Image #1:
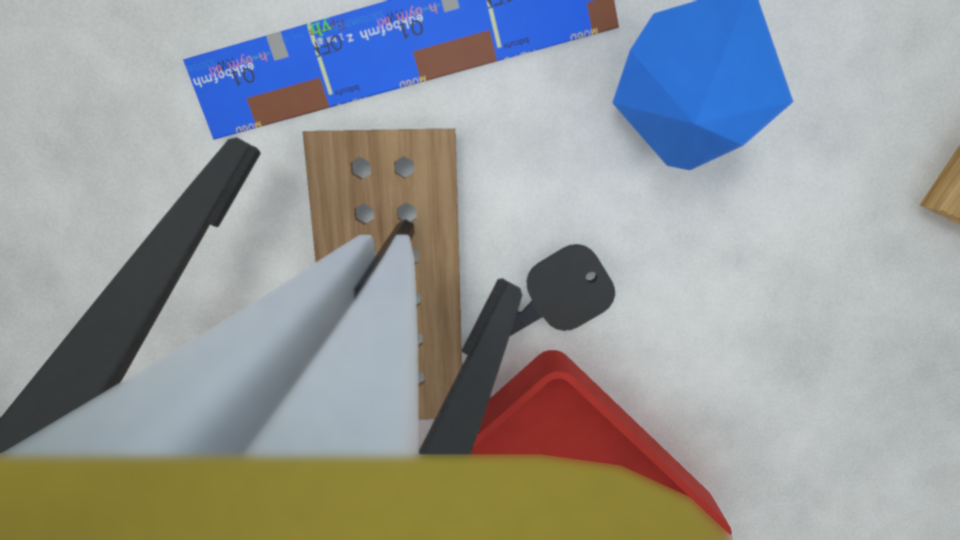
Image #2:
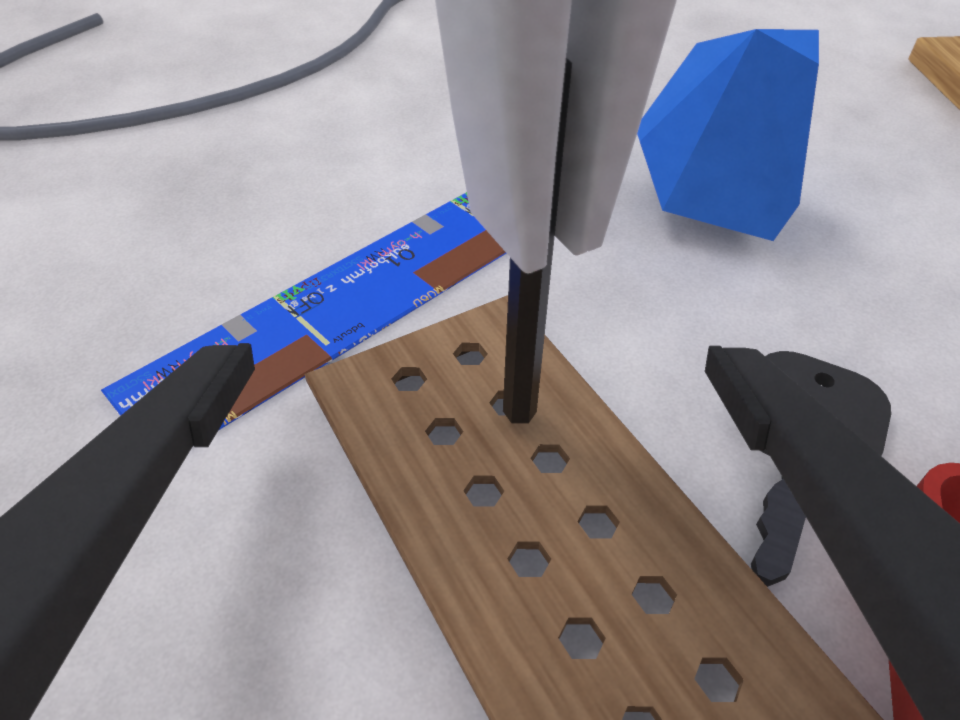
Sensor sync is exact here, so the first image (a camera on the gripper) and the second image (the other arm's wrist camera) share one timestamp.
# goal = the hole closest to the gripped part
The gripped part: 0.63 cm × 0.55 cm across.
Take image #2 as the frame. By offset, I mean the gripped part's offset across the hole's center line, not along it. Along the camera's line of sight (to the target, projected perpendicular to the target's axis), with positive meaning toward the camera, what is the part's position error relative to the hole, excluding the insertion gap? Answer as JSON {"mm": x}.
{"mm": 4}

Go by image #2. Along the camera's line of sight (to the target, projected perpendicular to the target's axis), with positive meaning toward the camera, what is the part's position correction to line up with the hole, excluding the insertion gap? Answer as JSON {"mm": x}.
{"mm": -4}

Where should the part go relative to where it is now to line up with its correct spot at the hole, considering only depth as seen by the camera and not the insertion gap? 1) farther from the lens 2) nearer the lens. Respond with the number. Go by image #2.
1

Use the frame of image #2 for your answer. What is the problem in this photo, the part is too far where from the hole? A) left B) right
B

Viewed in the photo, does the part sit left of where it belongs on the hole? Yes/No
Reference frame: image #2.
No
